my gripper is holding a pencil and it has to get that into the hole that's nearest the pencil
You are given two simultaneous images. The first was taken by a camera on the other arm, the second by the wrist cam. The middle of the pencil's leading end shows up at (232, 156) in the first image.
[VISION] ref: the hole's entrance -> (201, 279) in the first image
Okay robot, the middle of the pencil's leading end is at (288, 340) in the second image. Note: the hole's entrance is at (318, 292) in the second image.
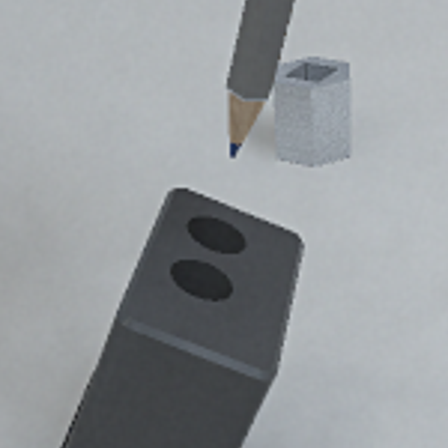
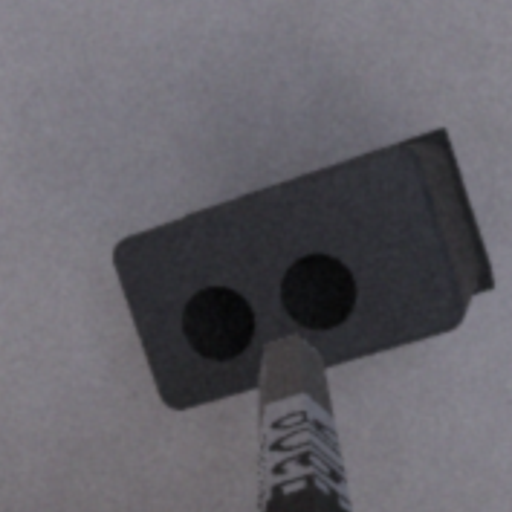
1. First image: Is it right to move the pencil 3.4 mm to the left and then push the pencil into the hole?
Not yet. That move goes the wrong way. Tilt the pencil's rear end 7 degrees to the right and 11 degrees further from the camera, pivoting on its leading end. Shift the pencil 3.4 mm to the right. Then guide it straight in.
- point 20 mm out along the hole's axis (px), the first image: (238, 191)
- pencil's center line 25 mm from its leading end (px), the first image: (262, 34)
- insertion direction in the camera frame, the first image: [-0.34, 0.75, 0.57]
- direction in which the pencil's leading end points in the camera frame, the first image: [-0.19, 0.67, 0.71]
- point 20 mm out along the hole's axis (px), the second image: (294, 309)
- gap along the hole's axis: 25.5 mm
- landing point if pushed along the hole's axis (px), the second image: (318, 314)
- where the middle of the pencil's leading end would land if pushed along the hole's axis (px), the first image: (186, 270)
